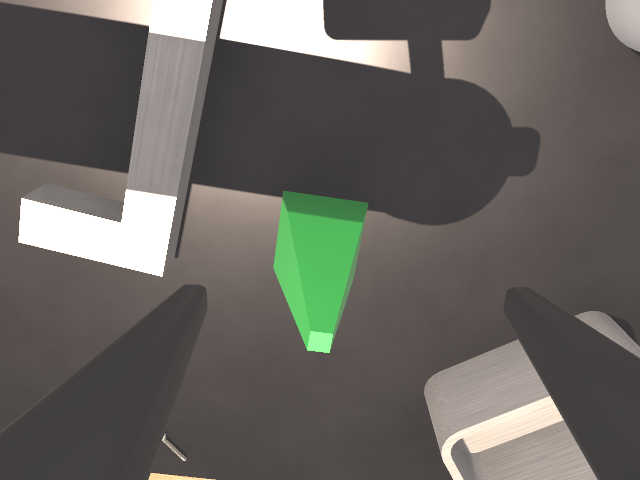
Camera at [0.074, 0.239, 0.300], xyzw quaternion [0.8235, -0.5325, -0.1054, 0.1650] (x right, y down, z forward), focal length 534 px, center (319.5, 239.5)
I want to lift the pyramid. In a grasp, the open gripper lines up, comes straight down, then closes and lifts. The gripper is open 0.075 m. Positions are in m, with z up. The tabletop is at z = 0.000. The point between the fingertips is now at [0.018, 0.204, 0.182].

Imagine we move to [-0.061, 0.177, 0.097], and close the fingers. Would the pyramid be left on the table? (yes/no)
yes

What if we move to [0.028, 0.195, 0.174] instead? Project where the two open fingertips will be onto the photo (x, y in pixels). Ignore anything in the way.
[258, 264] and [545, 267]

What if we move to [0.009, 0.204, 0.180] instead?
[196, 323] and [483, 325]
